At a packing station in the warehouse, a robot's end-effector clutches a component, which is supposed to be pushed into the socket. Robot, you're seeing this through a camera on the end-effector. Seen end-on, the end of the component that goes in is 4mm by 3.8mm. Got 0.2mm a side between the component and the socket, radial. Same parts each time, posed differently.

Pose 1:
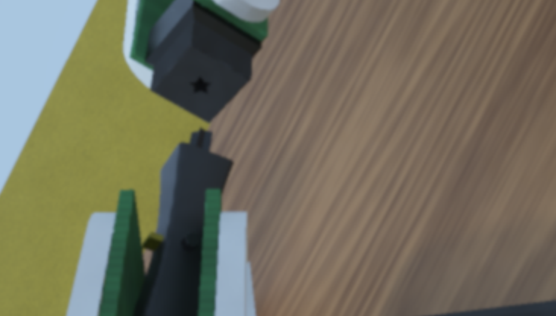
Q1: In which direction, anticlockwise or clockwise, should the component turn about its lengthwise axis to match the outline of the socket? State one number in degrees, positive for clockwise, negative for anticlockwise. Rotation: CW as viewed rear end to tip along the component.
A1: 11
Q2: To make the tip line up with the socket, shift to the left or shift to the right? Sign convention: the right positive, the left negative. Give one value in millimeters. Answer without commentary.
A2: -1
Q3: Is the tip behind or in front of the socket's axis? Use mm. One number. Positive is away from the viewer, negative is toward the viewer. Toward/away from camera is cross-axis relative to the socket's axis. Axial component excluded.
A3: -4
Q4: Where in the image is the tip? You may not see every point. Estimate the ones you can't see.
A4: (203, 133)
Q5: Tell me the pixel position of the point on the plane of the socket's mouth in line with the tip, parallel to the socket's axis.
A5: (207, 69)
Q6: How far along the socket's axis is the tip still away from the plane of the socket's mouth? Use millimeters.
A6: 19 mm

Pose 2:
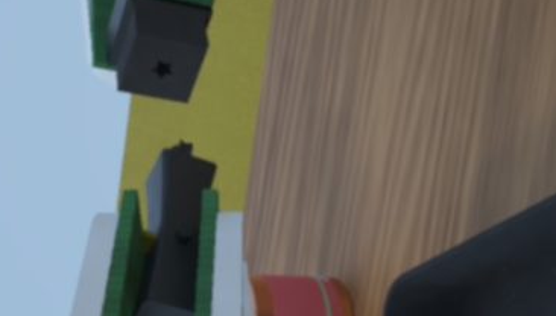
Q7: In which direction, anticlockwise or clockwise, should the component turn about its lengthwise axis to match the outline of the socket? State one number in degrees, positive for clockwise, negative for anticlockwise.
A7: -5
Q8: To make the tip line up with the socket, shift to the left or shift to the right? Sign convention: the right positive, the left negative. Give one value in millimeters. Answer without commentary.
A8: -2
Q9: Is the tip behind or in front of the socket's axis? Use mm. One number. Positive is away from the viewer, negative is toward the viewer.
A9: 5
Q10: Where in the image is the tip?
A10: (183, 147)
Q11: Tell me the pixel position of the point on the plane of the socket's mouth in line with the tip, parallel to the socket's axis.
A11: (175, 87)
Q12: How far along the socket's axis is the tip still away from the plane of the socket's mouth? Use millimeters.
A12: 18 mm

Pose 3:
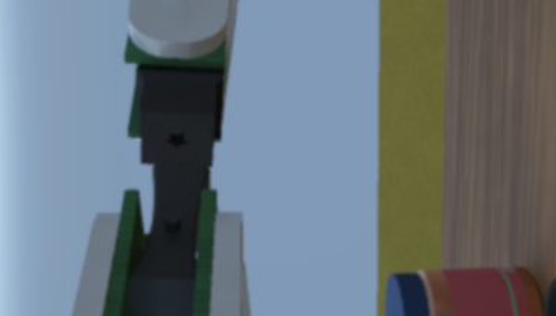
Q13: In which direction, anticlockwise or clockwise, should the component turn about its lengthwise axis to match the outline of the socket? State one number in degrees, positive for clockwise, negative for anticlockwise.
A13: 1
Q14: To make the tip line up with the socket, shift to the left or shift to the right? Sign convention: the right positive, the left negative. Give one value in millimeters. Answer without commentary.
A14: -2
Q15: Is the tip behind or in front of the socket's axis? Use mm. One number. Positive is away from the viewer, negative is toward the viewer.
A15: -3
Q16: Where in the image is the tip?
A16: (184, 169)
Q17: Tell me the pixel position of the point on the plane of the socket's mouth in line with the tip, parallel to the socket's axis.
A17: (188, 130)
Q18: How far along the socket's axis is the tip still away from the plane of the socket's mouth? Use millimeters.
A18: 11 mm

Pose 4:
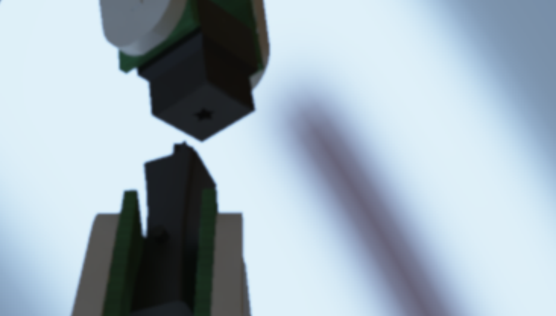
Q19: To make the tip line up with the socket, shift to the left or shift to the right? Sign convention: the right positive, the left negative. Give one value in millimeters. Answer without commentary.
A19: 5
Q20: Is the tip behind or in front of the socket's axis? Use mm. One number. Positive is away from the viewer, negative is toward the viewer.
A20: -6
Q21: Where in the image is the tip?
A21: (183, 147)
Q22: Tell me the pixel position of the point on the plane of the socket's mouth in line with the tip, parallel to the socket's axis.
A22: (177, 100)
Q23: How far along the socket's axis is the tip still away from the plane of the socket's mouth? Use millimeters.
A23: 11 mm

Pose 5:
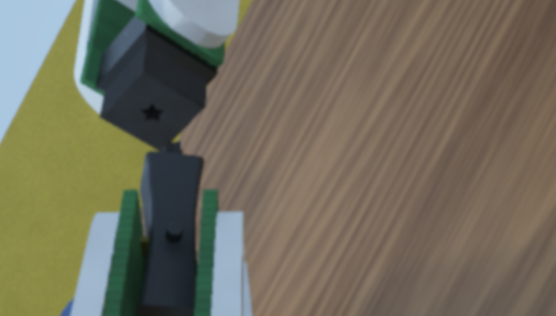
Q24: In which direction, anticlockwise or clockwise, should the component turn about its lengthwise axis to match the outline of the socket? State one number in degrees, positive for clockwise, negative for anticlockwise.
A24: 28
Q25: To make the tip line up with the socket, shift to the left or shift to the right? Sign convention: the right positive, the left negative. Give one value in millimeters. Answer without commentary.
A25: -4
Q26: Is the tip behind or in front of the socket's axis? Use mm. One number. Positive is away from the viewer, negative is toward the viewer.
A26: -1
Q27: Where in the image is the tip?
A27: (172, 146)
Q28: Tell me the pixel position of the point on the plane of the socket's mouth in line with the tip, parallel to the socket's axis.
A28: (175, 112)
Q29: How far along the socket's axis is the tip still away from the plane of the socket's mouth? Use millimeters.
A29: 10 mm

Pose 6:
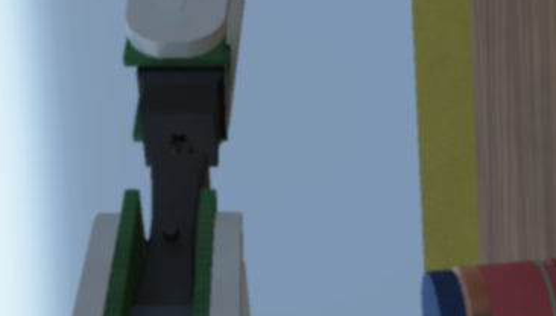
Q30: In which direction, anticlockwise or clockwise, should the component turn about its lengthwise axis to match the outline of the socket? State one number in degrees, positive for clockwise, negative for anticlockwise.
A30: 0
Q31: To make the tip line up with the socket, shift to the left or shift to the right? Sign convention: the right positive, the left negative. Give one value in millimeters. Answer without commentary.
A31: -1
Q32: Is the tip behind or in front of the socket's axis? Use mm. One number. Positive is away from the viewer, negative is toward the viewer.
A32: -7
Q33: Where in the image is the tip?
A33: (183, 147)
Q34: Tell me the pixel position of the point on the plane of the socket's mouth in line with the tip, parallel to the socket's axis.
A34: (186, 116)
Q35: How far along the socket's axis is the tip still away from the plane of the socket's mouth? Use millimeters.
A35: 9 mm

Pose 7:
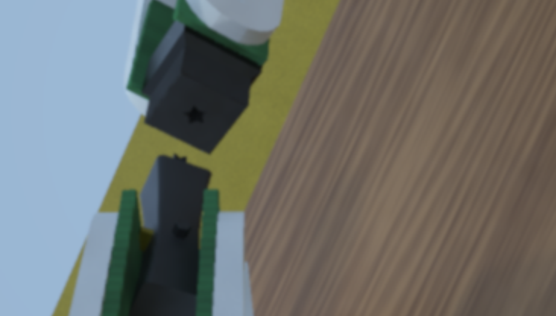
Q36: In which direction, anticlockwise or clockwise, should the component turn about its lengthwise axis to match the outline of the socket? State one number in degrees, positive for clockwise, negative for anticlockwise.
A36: 8
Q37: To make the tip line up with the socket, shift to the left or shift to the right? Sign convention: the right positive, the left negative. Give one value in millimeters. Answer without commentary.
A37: 2
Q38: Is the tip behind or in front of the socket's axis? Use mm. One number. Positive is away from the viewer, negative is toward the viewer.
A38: 6
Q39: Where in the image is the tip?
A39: (177, 161)
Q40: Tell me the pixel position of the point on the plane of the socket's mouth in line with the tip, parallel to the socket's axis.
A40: (181, 135)
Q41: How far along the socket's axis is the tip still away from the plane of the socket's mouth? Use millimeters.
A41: 7 mm
